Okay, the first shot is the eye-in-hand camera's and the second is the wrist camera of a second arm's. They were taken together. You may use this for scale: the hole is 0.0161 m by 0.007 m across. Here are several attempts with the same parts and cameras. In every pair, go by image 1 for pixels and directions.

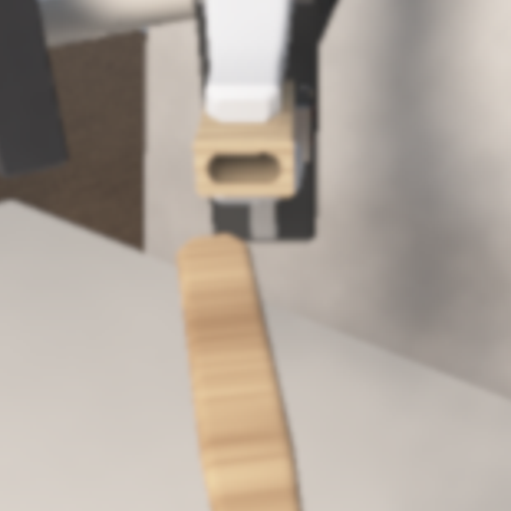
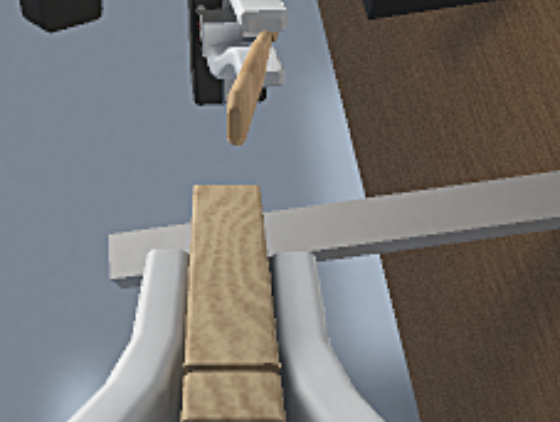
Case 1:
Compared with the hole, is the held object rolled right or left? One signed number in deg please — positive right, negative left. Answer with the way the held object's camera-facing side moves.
0

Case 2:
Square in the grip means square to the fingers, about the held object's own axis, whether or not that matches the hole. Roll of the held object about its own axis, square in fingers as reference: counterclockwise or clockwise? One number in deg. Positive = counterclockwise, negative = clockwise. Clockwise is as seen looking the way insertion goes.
-1

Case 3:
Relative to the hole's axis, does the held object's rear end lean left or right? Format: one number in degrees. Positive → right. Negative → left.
11

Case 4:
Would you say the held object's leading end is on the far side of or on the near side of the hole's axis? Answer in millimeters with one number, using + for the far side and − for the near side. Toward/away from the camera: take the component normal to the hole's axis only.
3.1

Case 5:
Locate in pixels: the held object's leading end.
[211, 241]

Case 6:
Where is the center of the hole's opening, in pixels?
[244, 169]

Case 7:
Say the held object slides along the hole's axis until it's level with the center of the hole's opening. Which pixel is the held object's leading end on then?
[222, 179]

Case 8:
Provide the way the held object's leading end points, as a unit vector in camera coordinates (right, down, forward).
[-0.16, -0.75, 0.64]

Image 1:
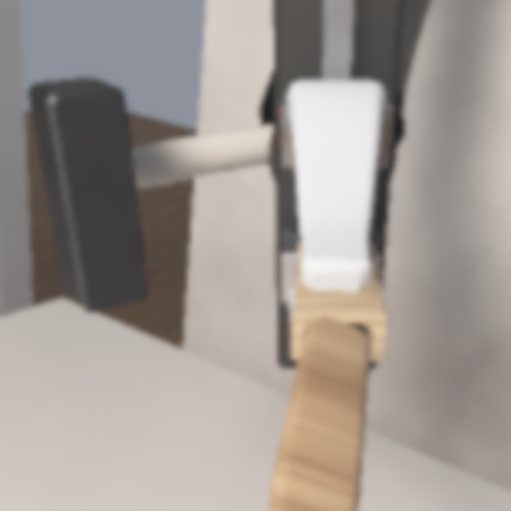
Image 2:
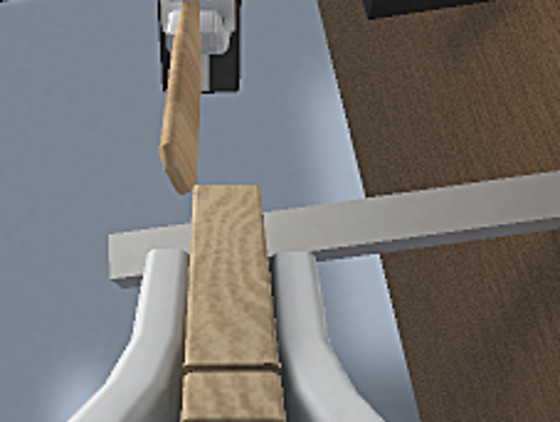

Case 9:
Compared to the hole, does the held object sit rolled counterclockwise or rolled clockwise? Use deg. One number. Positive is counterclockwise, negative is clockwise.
-20

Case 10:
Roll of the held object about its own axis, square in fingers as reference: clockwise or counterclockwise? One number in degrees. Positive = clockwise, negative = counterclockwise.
20

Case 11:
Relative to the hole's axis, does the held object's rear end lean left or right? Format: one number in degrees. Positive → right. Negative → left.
-4

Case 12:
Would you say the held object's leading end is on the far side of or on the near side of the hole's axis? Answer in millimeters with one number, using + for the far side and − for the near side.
-9.8

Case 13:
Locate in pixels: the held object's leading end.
[339, 327]

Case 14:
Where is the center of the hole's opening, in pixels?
[338, 337]

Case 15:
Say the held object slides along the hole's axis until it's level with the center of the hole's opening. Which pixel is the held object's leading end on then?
[338, 296]

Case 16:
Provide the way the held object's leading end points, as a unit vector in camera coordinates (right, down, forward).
[0.12, -0.57, 0.81]

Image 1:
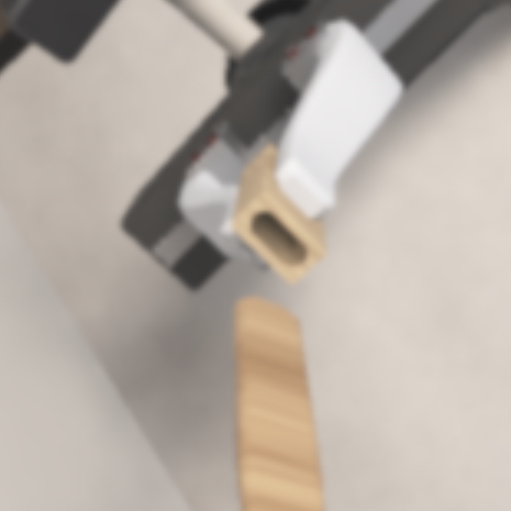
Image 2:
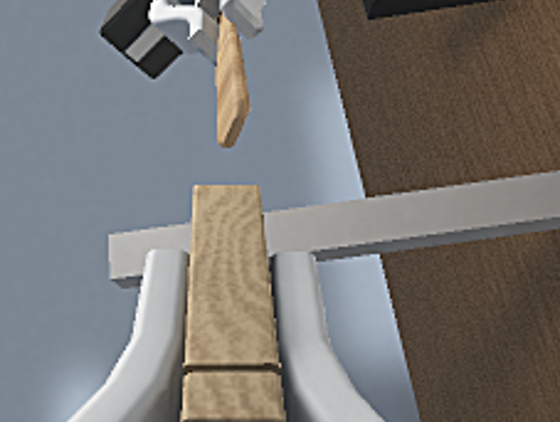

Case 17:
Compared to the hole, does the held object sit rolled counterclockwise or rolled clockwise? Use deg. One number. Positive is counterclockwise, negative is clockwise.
22

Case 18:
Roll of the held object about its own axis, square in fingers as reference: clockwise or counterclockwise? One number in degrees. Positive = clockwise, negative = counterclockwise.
24

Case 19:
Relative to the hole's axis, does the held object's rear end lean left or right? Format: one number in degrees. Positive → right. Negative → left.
4

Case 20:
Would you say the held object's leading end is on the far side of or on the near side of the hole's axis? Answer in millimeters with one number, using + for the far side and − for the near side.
1.6

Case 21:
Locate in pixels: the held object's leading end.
[266, 307]

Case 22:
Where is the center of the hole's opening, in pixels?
[279, 239]

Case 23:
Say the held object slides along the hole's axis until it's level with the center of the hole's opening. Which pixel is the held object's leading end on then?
[271, 245]

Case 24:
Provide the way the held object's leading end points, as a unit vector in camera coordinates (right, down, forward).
[-0.06, -0.62, 0.78]
